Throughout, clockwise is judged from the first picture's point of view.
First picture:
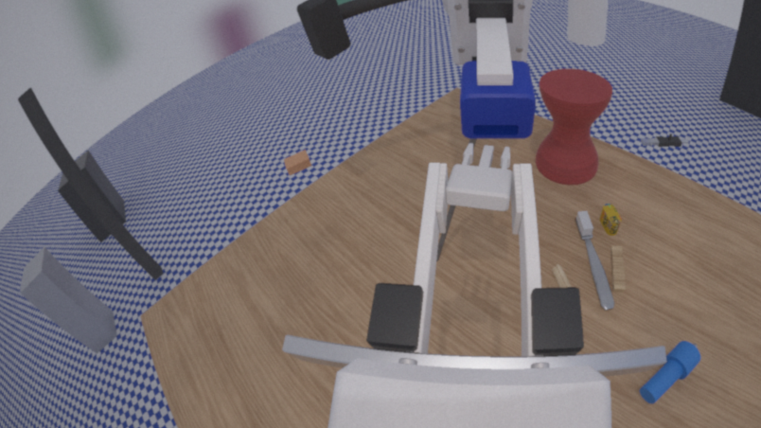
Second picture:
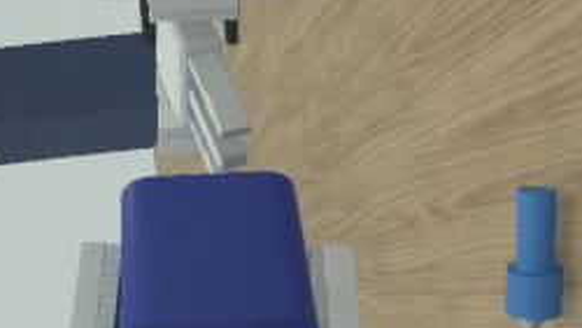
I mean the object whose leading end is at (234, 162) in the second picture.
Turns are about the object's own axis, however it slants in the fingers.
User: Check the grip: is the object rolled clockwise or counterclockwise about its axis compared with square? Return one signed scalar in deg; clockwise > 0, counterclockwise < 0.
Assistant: 1

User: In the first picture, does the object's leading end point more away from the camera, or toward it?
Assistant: away

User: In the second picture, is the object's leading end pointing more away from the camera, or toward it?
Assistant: toward
